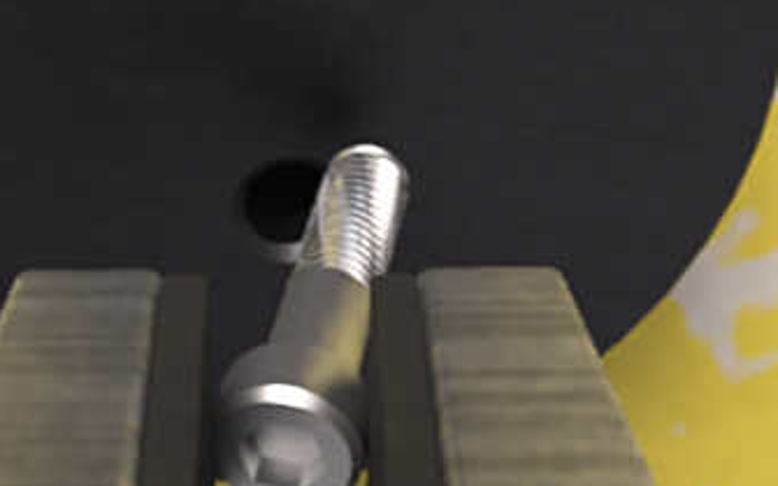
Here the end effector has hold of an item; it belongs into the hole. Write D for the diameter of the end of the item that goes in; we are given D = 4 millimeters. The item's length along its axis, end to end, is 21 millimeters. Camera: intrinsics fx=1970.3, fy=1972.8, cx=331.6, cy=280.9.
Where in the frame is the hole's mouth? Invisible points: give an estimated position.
(291, 210)

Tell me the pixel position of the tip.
(368, 180)

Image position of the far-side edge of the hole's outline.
(304, 248)

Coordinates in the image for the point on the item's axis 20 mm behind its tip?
(284, 449)

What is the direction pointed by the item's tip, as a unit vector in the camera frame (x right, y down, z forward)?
[0.18, -0.56, 0.81]

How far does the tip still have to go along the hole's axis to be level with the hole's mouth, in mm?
3.4 mm

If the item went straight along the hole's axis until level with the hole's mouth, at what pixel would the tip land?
(356, 147)

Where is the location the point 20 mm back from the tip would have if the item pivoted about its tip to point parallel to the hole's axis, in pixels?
(454, 427)

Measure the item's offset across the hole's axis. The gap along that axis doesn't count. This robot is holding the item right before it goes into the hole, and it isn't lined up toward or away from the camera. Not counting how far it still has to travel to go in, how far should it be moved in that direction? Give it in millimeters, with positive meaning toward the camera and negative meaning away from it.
-2.3 mm

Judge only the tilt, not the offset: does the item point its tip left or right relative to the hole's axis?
Right

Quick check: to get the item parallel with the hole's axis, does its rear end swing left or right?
Right
